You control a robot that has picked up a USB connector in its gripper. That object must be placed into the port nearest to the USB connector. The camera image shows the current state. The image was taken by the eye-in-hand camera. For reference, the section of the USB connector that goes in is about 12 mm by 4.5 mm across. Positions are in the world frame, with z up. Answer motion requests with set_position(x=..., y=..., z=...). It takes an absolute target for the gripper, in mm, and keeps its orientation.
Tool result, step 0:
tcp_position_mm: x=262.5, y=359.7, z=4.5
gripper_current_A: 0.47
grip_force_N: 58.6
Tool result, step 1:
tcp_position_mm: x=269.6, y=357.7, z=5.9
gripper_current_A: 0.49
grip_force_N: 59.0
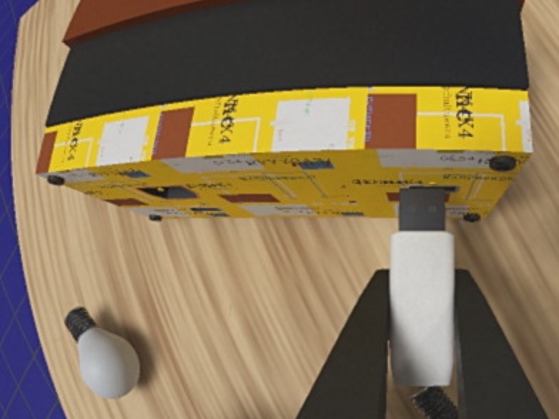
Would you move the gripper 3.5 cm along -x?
set_position(x=234.6, y=357.7, z=5.9)

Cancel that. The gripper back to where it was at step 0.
set_position(x=262.5, y=359.7, z=4.5)
